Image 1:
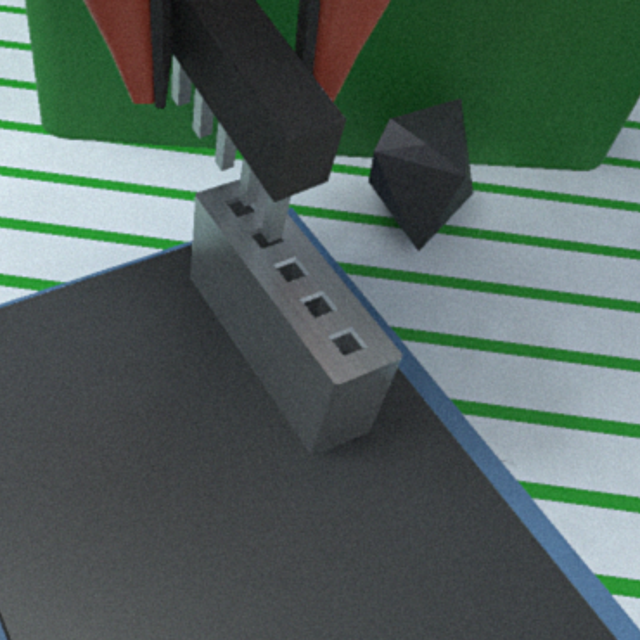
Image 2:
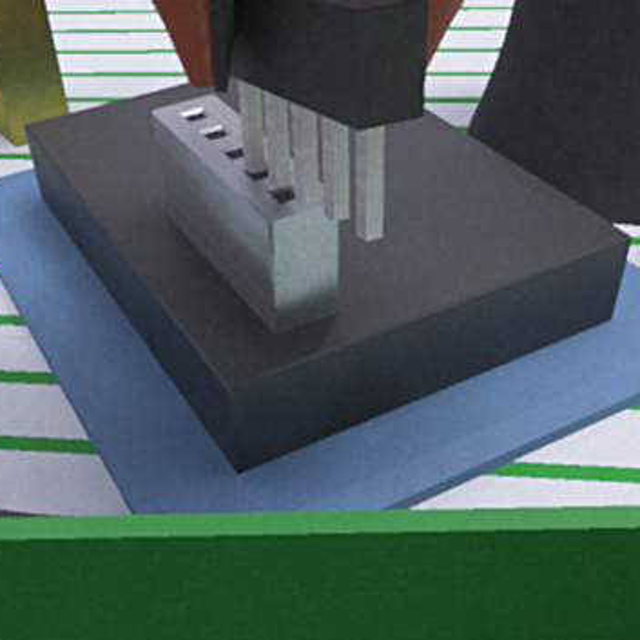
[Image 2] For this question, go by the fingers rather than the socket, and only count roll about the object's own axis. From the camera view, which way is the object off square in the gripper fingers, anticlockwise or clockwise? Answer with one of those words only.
anticlockwise

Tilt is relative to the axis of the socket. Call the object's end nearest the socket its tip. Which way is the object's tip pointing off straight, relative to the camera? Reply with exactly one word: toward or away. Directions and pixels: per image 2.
toward

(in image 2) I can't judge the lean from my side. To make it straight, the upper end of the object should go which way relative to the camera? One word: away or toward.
toward

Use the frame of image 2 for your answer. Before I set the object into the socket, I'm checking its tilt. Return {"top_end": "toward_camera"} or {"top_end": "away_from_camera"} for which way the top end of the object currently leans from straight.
{"top_end": "away_from_camera"}

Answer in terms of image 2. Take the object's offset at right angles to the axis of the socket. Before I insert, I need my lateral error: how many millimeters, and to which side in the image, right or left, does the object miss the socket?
10 mm, right

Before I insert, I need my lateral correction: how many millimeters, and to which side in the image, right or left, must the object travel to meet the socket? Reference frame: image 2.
10 mm, left

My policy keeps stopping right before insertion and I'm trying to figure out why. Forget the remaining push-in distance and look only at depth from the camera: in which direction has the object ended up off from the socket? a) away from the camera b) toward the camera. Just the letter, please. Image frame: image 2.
b

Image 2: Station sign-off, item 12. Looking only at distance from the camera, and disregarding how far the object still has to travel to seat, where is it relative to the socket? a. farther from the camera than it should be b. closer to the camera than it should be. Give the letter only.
b

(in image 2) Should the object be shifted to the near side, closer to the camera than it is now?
No
